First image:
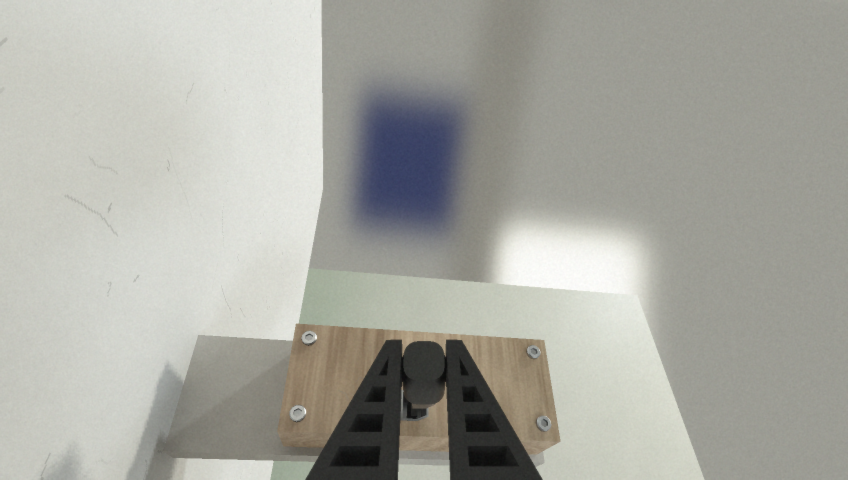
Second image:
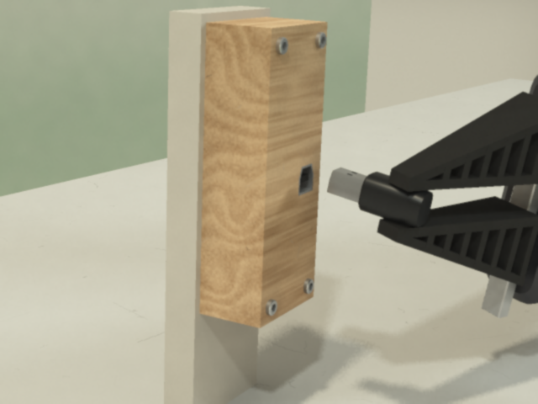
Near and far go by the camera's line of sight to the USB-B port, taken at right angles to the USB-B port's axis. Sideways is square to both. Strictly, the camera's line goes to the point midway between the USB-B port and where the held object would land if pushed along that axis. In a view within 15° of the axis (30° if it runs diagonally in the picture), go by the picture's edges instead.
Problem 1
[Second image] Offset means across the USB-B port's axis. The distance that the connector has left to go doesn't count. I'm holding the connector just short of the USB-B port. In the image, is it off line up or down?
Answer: up
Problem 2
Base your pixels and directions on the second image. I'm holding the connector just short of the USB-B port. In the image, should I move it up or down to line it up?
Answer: down
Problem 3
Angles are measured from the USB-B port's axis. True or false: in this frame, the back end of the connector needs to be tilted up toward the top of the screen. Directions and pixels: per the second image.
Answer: True
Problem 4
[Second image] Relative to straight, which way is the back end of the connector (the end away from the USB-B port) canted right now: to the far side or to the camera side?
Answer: Far side
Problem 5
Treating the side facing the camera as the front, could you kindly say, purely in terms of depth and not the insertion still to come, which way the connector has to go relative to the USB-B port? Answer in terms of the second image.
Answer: Toward the back
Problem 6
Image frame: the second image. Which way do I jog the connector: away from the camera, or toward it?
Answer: away
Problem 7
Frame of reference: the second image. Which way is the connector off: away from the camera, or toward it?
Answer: toward
